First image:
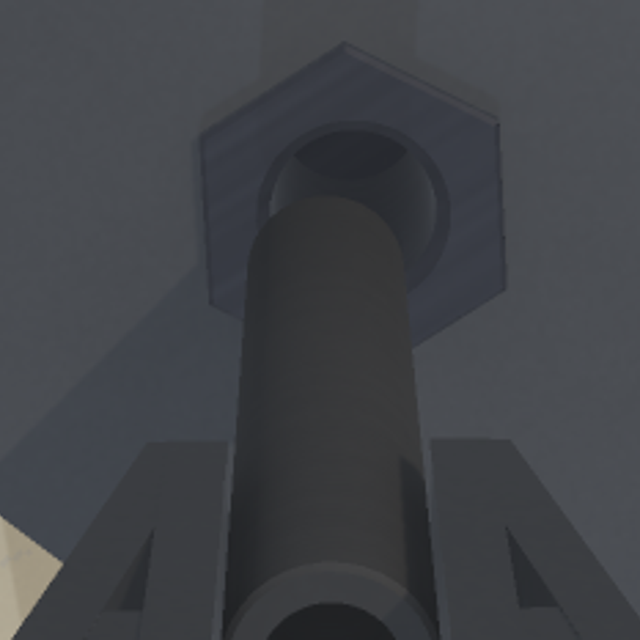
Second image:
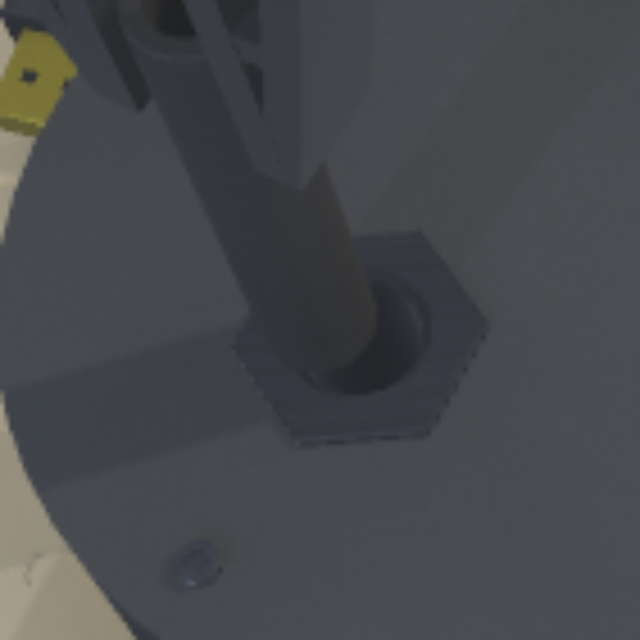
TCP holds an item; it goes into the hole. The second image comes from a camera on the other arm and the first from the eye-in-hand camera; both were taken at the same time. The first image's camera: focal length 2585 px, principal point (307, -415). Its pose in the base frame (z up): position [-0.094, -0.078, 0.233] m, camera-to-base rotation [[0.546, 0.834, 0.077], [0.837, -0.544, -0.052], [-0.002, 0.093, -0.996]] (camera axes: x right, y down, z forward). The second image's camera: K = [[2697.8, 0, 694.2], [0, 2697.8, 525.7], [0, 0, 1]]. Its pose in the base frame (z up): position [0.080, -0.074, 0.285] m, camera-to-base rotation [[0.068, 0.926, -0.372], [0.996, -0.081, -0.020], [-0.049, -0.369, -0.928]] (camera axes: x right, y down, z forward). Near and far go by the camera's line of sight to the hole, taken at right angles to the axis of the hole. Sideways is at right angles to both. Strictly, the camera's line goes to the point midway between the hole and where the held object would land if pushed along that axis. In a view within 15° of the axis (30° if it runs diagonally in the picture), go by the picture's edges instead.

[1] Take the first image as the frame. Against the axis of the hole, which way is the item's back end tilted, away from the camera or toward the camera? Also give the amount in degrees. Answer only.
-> 0°
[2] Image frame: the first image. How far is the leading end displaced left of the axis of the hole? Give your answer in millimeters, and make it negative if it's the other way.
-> +2
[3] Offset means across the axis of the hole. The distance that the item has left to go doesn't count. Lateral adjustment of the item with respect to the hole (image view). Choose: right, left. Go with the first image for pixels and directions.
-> Right
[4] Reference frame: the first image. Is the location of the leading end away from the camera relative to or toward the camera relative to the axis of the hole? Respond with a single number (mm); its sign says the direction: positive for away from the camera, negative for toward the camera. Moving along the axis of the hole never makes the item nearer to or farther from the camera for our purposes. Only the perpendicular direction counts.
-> +2
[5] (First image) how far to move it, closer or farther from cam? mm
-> closer, 2 mm
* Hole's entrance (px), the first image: (353, 215)
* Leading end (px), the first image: (325, 272)
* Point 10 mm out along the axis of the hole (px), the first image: (355, 262)
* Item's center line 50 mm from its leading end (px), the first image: (330, 608)
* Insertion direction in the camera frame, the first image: [0.00, -0.09, 1.00]
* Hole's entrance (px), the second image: (359, 333)
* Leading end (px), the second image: (318, 319)
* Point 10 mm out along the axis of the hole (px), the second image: (341, 287)
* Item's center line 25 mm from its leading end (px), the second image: (268, 194)
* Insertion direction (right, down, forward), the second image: [0.05, 0.37, 0.93]
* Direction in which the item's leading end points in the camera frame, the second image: [0.05, 0.37, 0.93]
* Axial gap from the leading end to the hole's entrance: 5 mm
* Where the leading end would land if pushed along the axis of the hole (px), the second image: (328, 343)
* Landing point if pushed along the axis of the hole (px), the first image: (325, 246)
